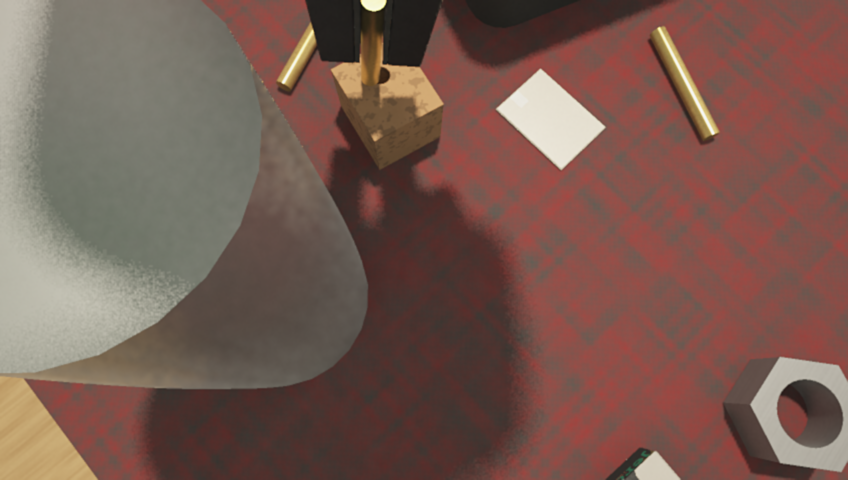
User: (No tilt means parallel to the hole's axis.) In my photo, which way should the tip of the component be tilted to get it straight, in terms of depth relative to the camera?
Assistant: Toward the camera
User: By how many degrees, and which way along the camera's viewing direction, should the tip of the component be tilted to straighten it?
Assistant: 6° toward the camera
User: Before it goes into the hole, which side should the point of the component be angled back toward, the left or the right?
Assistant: It should be angled back toward the right.
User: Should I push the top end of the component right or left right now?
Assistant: Left
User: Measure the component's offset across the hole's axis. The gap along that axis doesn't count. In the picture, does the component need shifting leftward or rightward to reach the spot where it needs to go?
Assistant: It needs shifting rightward.
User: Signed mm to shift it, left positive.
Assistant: -3.5 mm
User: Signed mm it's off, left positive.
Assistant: 3.5 mm
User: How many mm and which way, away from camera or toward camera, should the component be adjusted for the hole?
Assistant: 1.3 mm away from the camera.
